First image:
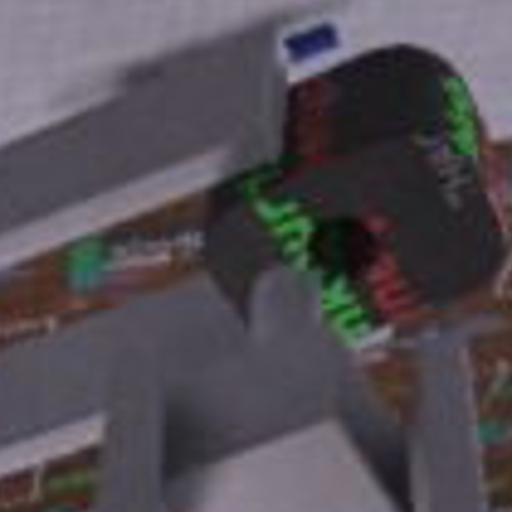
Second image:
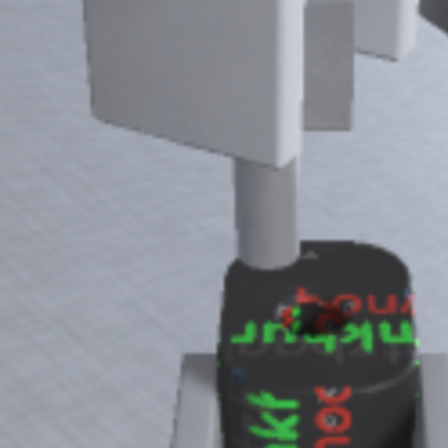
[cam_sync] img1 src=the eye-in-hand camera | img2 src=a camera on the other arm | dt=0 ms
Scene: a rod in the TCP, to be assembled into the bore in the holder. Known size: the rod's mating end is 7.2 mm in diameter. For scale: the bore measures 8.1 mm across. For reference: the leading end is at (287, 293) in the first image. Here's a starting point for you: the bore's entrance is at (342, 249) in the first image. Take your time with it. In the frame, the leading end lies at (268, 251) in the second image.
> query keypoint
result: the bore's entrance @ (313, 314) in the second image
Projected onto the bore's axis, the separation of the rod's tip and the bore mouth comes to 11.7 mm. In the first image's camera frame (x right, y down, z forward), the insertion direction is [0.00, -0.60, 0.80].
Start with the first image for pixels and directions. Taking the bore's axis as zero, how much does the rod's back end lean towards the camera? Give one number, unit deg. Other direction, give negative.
0.0
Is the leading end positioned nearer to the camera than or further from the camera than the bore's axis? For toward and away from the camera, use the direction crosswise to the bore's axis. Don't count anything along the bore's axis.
nearer
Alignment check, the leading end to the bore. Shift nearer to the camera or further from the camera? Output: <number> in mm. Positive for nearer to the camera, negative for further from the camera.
-3
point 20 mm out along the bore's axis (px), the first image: (347, 361)
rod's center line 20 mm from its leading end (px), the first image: (287, 417)
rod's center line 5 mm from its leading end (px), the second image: (267, 213)
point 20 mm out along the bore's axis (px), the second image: (312, 168)
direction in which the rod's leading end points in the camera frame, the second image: [0.00, 0.82, 0.57]
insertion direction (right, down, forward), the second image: [0.00, 0.82, 0.57]
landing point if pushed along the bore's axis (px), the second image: (270, 335)
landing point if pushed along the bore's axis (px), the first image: (286, 230)
